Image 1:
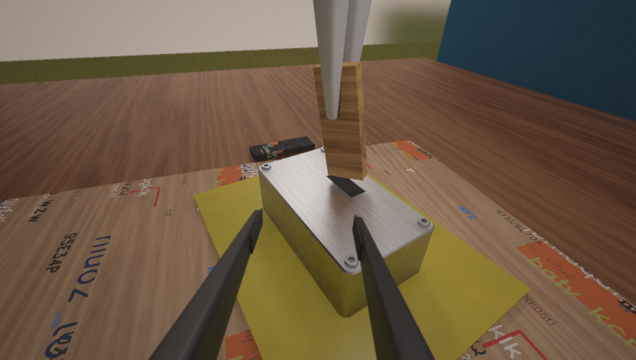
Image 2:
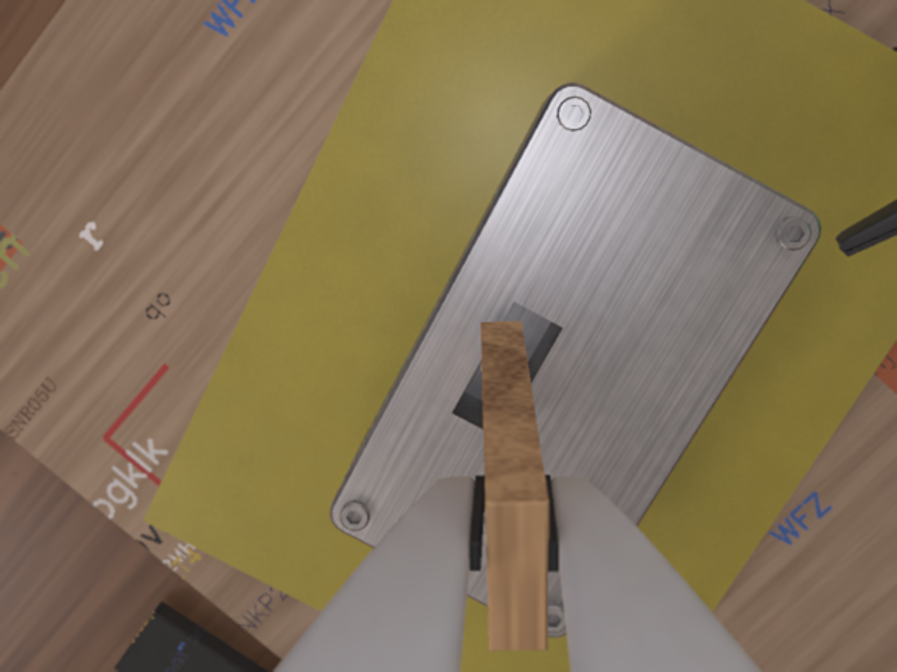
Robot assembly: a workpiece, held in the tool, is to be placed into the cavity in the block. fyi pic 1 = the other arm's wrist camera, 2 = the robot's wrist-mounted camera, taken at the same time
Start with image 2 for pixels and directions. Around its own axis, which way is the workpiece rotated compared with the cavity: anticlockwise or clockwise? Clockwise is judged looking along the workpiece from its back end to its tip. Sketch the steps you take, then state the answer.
Across its tip, its midline runs from [481, 376] to [521, 375]
Matched to the cavity, that would run from [484, 367] to [519, 384]
So it's rolled about 29° anticlockwise
So: anticlockwise
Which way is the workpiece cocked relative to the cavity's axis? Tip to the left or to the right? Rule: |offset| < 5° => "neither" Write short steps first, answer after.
Tip at [501, 376]
50 mm back along its center line: [513, 518]
If it were straight, that would be at [499, 469]
The difference has a component of 14.4 px to the right
At about 7.08 px/mm, that's 14.4 / 7.08 = 2.0 mm
Its back end leans asin(2.0 / 50) = 2° that way, so its tip points to the left
So: neither
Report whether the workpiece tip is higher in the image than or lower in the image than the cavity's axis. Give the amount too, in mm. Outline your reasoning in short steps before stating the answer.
Tip at [501, 376], cavity at [506, 371]
Gap along the axis ≈ 6.2 mm
Pushed straight in, it lands at [502, 368]
Its miss has a component of 3.1 px toward the top of the picture
Scale that way ≈ 4.79 px/mm
Offset = 3.1 / 4.79 = 0.6 mm
So: higher, 0.6 mm
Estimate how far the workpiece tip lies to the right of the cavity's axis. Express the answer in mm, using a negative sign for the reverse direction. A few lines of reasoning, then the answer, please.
Tip at [501, 376], cavity at [506, 371]
Gap along the axis ≈ 6.2 mm
Pushed straight in, it lands at [502, 368]
Its miss has a component of 4.6 px to the left
Scale that way ≈ 4.97 px/mm
Offset = 4.6 / 4.97 = 0.9 mm
So: -0.9
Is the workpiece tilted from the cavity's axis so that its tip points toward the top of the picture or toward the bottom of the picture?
up
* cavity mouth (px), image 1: [345, 183]
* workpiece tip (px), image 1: [347, 174]
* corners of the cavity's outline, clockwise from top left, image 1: [326, 176], [339, 171], [365, 191], [351, 197]
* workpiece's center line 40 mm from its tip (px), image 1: [341, 112]
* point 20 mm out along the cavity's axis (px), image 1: [347, 155]
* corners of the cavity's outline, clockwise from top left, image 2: [513, 301], [563, 327], [499, 438], [451, 413]
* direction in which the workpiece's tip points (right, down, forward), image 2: [0.02, -0.37, 0.93]
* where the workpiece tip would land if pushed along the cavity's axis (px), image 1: [346, 183]
